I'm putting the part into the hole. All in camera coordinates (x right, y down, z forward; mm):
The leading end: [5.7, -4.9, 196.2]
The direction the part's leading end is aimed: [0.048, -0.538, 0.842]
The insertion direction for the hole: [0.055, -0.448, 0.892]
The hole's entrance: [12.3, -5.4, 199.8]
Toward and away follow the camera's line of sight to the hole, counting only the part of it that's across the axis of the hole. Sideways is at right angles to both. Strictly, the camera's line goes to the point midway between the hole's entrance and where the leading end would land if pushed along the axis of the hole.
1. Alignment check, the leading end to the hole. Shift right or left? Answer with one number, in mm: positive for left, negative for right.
-6

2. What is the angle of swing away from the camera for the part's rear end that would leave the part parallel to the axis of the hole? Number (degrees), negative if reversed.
-6

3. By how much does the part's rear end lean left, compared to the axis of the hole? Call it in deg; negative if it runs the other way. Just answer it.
0

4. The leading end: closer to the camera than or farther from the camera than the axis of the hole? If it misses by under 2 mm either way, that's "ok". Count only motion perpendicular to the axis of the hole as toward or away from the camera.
ok
